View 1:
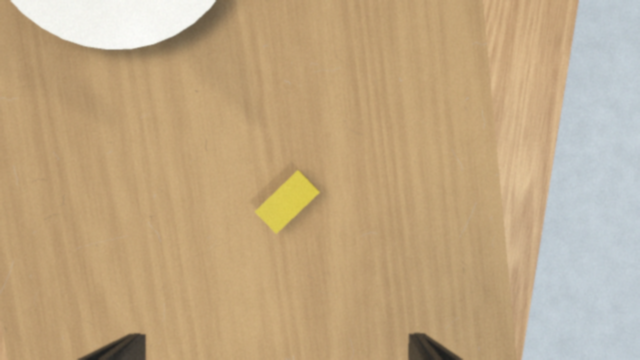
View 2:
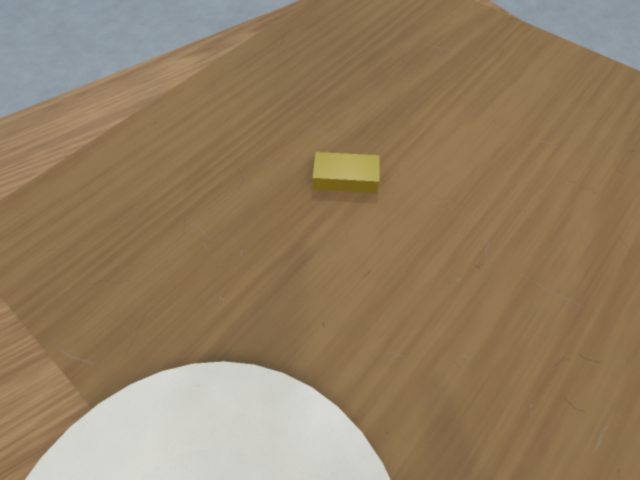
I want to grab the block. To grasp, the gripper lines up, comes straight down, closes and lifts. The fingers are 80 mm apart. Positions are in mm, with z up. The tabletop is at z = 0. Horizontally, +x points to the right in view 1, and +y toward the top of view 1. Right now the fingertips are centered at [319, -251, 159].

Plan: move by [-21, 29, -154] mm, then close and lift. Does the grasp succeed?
Yes
